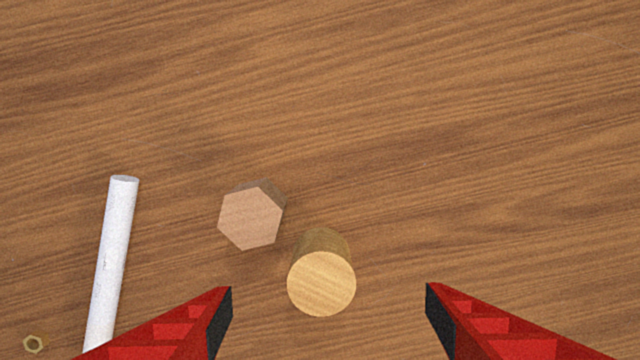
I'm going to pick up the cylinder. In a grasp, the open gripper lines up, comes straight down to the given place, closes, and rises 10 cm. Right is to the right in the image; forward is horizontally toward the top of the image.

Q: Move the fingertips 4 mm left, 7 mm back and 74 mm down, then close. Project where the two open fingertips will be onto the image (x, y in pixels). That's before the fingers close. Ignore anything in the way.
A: (258, 245) and (379, 243)

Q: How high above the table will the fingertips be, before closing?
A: 39 mm

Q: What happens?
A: It slips out as the fingers close.

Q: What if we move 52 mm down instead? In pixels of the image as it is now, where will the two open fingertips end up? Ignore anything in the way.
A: (258, 248) and (394, 245)

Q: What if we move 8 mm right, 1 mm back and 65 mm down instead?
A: (277, 241) and (404, 238)

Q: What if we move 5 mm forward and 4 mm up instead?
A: (228, 293) and (429, 289)

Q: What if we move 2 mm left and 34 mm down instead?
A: (247, 262) and (398, 259)
